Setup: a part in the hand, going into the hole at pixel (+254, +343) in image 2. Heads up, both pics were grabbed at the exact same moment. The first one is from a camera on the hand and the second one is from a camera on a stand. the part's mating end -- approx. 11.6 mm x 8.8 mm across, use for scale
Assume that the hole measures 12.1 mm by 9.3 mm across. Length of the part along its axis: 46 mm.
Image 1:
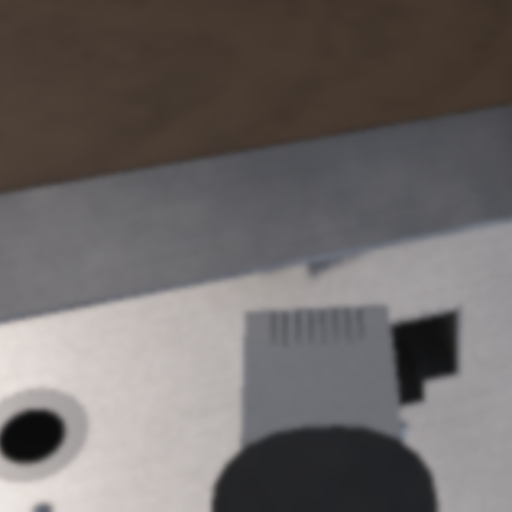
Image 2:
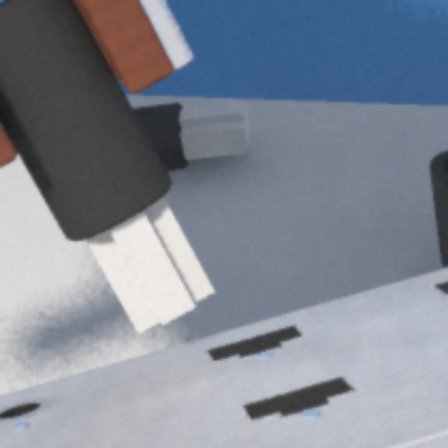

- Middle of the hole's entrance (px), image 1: [395, 355]
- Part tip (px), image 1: [317, 338]
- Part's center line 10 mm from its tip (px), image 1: [321, 440]
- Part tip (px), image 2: [174, 309]
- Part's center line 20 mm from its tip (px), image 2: [102, 179]
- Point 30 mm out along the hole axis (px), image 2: [196, 121]
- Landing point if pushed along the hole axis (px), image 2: [184, 347]
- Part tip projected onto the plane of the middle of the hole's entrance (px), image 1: [300, 292]

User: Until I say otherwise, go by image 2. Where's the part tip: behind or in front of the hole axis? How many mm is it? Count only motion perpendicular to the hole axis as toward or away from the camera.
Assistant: Behind, 8.0 mm

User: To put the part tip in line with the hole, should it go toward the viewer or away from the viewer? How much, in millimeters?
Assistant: Toward, 8.0 mm

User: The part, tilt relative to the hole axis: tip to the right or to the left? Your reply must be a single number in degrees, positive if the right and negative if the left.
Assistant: 13

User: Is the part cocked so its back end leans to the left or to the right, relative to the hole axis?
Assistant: Left

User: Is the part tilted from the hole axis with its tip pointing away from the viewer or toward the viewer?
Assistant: Away

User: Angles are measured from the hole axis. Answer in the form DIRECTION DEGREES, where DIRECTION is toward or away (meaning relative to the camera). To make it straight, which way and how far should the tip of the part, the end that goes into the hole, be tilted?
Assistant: toward 3

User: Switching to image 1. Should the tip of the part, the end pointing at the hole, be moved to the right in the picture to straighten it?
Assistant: No

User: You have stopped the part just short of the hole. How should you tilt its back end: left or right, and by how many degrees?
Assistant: Right, 13°
